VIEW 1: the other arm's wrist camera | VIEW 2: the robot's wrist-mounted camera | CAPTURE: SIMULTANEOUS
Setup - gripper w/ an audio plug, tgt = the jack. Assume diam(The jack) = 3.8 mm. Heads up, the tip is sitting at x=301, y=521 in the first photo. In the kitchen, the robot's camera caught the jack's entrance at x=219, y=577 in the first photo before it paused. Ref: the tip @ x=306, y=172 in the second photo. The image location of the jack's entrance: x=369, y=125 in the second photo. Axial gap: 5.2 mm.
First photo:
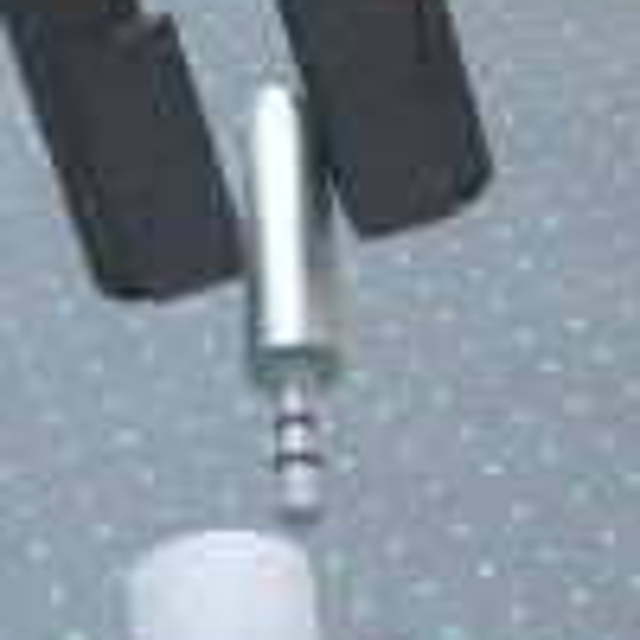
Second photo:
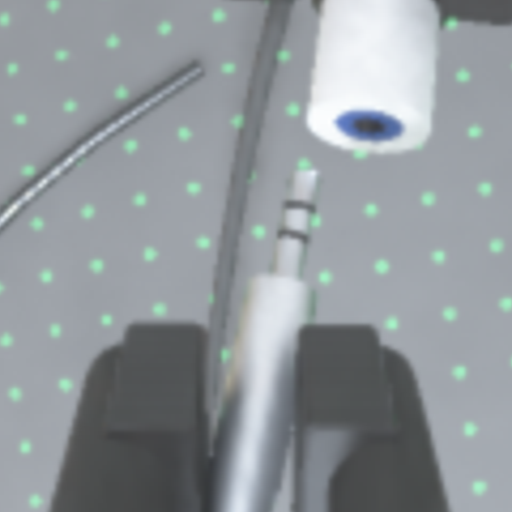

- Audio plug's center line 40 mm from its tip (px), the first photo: x=281, y=128
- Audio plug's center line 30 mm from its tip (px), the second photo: x=253, y=432
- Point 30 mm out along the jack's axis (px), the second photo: x=339, y=387
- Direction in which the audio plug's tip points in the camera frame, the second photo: [0.20, -0.96, 0.19]
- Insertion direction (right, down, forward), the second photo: [0.13, -0.97, 0.19]
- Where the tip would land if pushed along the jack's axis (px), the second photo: x=311, y=130
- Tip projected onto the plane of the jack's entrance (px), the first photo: x=308, y=581
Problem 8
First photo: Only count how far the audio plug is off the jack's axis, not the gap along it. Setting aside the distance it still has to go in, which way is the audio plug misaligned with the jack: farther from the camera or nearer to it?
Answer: Farther
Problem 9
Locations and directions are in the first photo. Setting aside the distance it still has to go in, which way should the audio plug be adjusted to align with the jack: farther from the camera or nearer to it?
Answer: Nearer
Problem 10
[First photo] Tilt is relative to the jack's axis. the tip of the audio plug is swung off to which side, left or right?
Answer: left
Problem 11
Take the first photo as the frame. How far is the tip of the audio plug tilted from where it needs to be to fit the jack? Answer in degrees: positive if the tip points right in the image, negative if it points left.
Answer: -3.7°
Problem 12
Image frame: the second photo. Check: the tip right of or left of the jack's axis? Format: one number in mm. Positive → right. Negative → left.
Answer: -6
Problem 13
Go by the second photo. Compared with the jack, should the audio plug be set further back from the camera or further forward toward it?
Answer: Further forward
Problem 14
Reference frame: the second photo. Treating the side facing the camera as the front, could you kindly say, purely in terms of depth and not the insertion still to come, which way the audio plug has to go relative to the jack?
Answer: Toward the front
